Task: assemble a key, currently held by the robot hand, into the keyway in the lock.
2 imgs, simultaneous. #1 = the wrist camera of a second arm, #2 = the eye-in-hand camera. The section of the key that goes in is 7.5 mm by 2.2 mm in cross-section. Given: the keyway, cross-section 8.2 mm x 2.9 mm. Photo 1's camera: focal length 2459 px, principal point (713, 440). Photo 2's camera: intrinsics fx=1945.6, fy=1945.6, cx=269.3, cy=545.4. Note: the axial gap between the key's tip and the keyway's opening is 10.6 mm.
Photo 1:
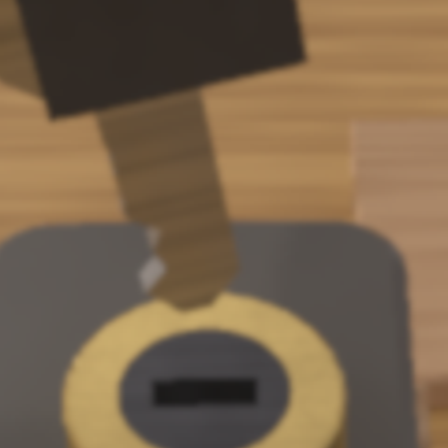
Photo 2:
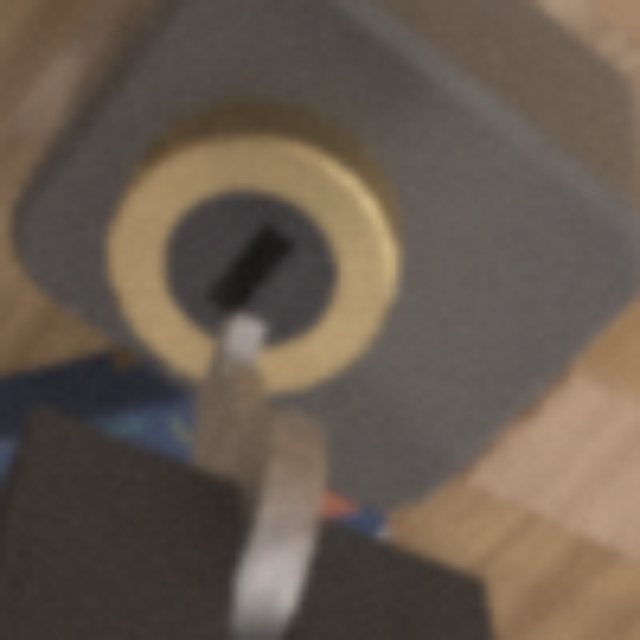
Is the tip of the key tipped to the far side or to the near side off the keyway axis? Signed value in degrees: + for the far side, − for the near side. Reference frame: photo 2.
5

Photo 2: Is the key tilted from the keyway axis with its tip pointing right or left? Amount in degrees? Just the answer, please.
left, 6°

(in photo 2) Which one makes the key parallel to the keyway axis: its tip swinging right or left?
right

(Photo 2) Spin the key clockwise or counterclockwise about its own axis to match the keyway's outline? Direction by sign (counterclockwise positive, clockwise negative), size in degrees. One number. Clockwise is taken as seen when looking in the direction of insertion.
-13

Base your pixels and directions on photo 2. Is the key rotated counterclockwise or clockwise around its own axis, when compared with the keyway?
counterclockwise
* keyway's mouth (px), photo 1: (205, 392)
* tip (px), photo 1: (194, 300)
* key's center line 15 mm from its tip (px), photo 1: (158, 150)
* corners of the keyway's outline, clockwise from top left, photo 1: (151, 379), (258, 377), (258, 405), (150, 407)
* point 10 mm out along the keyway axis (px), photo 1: (198, 307)
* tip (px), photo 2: (233, 340)
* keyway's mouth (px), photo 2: (249, 271)
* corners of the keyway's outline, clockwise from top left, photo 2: (266, 222), (298, 245), (233, 319), (203, 297)
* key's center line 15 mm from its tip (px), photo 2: (227, 446)
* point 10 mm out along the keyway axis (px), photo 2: (230, 337)
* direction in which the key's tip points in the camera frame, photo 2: [0.01, -0.54, 0.84]
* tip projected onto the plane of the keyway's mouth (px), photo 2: (253, 270)
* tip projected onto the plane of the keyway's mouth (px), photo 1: (201, 391)
